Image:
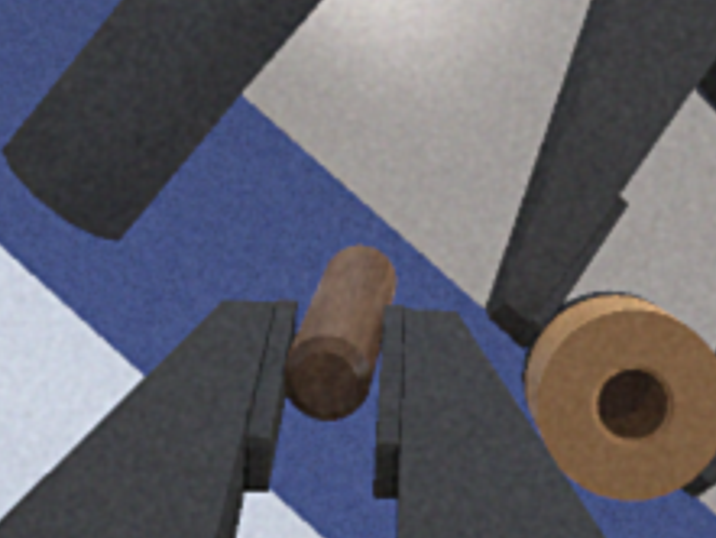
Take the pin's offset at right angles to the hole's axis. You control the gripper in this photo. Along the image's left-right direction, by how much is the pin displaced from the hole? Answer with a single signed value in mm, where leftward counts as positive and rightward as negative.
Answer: +30.1 mm
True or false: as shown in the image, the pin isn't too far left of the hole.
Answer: False
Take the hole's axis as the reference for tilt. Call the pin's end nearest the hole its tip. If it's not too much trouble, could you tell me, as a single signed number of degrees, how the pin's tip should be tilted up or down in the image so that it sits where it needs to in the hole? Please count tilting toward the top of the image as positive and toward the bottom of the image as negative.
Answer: -9°
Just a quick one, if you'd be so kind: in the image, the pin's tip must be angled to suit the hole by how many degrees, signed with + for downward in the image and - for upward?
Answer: +9°
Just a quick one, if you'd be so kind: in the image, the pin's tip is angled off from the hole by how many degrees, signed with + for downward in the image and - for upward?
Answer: -9°
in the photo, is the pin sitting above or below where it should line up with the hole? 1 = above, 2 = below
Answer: 1
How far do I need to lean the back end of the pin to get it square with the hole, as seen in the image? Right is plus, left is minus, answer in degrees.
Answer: 3°
